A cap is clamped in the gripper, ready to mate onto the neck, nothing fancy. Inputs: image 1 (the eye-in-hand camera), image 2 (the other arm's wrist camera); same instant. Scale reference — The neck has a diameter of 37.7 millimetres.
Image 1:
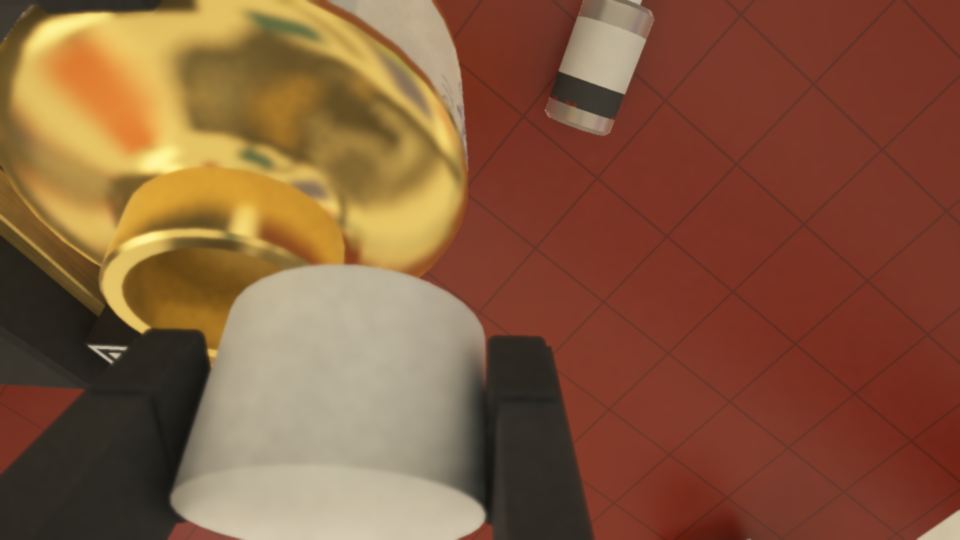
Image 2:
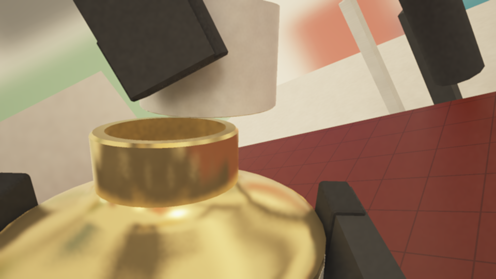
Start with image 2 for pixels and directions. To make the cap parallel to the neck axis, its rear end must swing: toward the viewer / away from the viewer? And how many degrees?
4° away
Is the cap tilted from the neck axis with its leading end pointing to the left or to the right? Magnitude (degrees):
1° right
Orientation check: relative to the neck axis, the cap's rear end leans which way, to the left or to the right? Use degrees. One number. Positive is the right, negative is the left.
-1
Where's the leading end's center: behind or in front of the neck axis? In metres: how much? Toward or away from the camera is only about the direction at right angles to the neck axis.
0.0197 m behind
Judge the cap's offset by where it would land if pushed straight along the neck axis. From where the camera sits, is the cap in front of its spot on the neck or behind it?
behind
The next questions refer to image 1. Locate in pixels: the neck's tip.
[224, 306]
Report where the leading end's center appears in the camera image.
[361, 339]
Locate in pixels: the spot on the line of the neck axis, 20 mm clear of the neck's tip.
[197, 416]
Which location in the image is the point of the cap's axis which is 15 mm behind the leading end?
[349, 419]
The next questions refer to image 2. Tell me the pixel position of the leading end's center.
[210, 102]
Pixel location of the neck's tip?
[168, 126]
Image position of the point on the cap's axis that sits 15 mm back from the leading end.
[208, 56]
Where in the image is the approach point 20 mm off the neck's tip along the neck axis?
[164, 49]
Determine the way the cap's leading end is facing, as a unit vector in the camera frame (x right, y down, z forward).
[-0.02, 0.95, 0.30]
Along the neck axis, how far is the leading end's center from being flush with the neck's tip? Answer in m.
0.0041 m
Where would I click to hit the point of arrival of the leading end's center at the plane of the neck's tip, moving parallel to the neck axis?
[210, 115]
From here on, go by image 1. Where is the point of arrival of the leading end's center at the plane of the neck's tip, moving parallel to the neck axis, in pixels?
[362, 320]
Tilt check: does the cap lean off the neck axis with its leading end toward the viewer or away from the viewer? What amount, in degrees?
2° toward
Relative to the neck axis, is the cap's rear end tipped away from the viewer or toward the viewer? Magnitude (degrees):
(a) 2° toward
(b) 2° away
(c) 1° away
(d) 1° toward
b
